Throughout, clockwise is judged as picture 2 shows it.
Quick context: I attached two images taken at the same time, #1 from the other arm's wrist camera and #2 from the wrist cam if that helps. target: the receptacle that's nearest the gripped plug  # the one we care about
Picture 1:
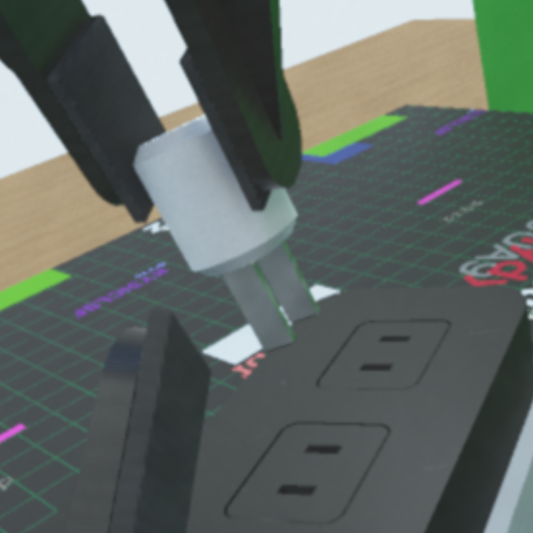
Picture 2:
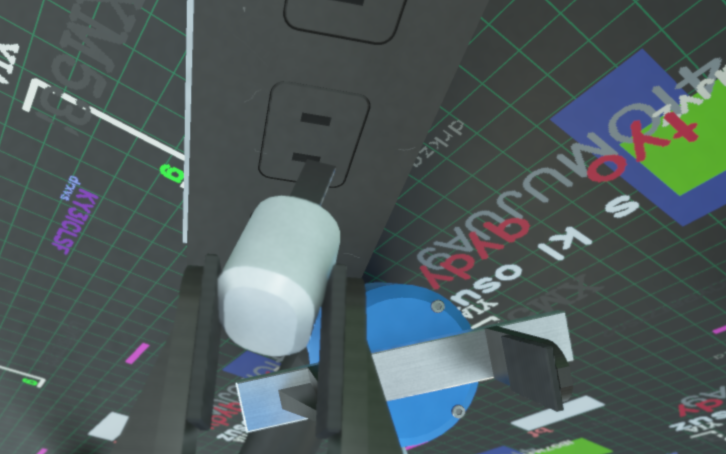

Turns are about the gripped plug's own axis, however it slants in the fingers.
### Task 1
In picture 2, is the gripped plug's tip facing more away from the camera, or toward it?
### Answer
Away
